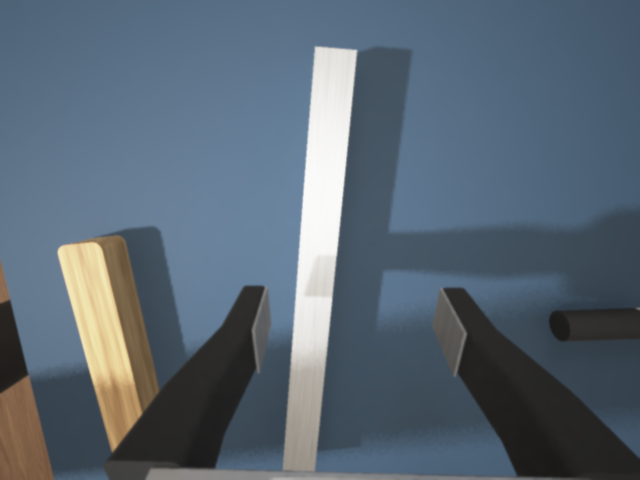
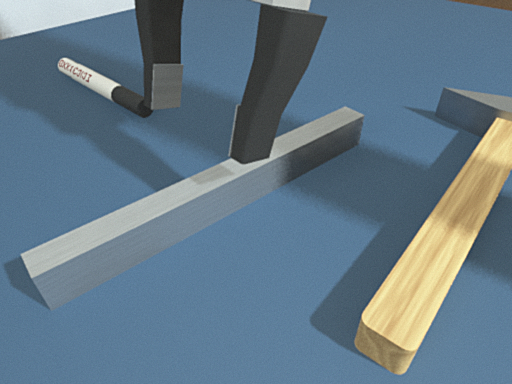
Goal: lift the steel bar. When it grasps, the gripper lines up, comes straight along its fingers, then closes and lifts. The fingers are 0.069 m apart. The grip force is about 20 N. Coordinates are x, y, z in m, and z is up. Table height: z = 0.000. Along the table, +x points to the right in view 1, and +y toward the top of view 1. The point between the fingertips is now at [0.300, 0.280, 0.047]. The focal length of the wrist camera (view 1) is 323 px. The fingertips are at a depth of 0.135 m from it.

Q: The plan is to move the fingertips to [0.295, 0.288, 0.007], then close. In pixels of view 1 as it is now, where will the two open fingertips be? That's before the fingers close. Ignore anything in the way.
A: [273, 261] and [403, 262]

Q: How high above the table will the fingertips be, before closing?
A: 0.007 m

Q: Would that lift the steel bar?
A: Yes
